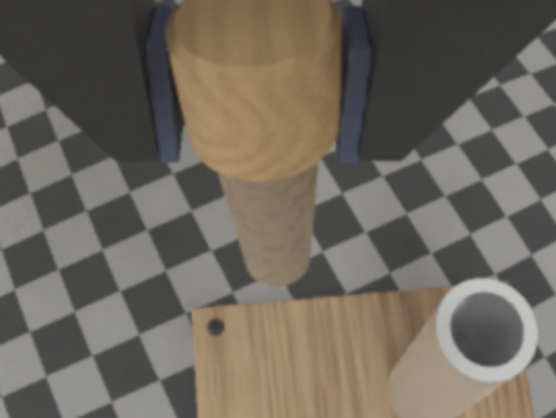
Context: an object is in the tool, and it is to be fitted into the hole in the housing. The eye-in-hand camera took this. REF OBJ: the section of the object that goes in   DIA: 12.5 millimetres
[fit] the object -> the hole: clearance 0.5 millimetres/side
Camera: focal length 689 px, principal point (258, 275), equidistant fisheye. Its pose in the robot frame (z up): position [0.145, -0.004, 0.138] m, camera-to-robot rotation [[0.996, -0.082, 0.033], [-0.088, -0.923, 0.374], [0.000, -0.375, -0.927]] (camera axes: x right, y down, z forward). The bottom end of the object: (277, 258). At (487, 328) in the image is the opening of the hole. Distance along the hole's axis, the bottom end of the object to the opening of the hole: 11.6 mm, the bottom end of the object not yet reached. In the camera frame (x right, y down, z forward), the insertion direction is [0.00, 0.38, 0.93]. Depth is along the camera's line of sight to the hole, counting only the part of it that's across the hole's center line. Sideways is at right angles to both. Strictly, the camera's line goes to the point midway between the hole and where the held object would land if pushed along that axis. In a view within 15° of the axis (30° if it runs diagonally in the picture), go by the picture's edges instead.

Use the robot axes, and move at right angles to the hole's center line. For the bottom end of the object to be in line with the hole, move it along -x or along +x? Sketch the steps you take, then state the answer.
Move right ≈ 35.0 mm, along [0.83, -0.56, 0.00]
Move farther from the camera ≈ 10.5 mm, along [0.56, 0.83, 0.00]
x: 35.0 × 0.83 + 10.5 × 0.56 = 34.9 mm
=> +x

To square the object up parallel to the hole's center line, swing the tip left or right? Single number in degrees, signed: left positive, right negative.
8

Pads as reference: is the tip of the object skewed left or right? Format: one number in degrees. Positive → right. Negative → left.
4

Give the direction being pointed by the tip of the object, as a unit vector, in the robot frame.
[0.06, -0.15, -0.99]

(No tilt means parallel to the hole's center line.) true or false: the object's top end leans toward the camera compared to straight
false

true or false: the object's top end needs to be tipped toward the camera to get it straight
true

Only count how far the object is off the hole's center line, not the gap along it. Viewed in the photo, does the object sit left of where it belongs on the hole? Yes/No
Yes

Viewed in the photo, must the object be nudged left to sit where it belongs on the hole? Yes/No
No

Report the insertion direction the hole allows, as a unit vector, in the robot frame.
[0.00, 0.00, -1.00]
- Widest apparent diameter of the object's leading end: 64 px
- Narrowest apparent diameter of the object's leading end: 55 px
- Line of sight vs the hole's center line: 26°
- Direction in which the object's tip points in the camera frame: [0.08, 0.50, 0.86]
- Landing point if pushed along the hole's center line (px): (275, 286)
